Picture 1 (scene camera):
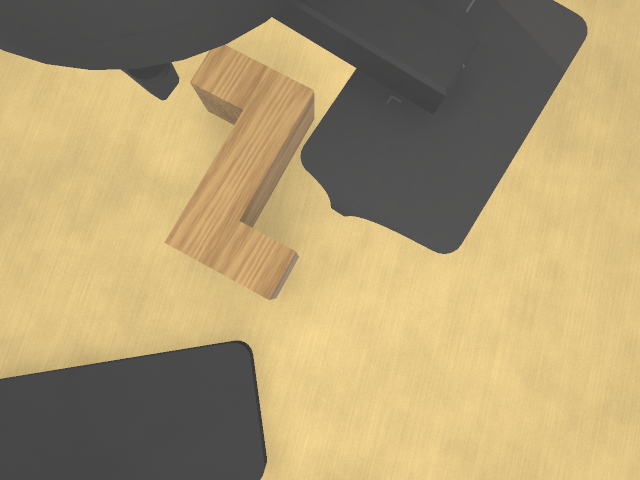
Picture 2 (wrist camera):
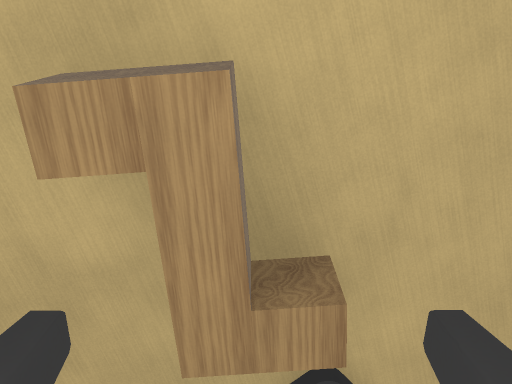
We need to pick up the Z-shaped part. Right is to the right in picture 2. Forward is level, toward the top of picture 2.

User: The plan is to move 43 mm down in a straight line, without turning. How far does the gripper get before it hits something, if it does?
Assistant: All the way
